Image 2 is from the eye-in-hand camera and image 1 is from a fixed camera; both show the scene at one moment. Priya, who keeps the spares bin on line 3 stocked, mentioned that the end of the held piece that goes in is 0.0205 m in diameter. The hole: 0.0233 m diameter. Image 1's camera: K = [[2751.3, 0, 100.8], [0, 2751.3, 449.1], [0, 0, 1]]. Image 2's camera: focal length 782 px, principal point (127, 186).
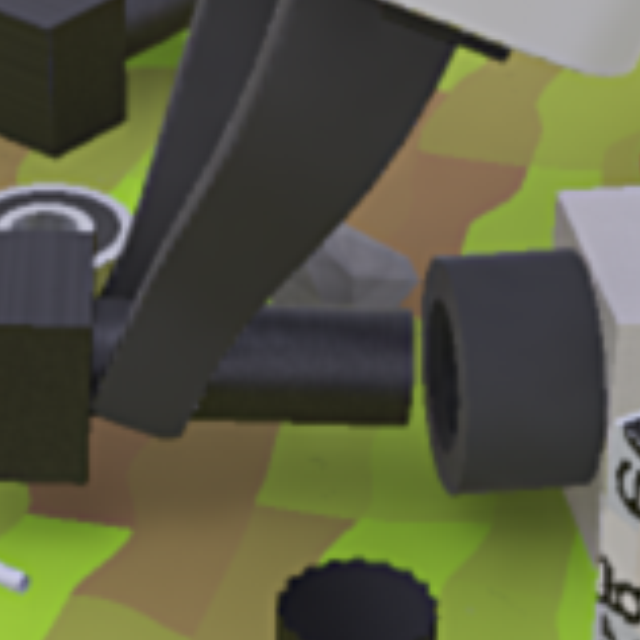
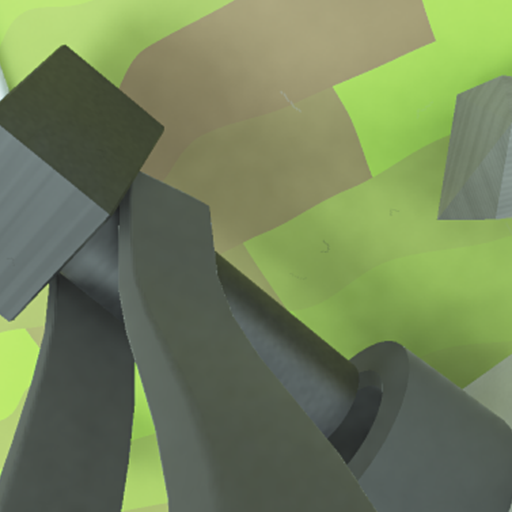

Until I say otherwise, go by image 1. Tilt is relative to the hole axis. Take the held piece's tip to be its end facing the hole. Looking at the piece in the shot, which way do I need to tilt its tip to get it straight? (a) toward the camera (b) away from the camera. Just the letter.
b

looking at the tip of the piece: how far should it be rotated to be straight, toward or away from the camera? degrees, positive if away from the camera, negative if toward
+3°

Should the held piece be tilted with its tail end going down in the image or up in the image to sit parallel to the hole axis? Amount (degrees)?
6 degrees down

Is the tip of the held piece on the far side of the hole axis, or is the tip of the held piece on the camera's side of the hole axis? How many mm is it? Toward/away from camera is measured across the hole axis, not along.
2 mm to the far side

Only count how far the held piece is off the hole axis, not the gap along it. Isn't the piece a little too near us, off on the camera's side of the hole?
No
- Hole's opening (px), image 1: (442, 376)
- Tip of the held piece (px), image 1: (408, 368)
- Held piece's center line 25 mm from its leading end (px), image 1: (262, 363)
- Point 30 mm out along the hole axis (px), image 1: (268, 388)
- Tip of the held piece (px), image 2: (318, 407)
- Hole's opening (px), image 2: (333, 431)
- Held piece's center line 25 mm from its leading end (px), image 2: (215, 323)
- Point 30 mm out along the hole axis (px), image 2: (203, 335)
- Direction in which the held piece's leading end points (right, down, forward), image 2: [0.77, 0.63, 0.09]
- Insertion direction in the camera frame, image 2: [0.80, 0.59, -0.01]
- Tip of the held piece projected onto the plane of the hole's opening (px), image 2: (342, 425)
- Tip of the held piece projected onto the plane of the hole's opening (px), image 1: (439, 366)

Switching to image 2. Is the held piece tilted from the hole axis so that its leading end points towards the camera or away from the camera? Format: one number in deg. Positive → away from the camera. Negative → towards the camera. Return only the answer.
6
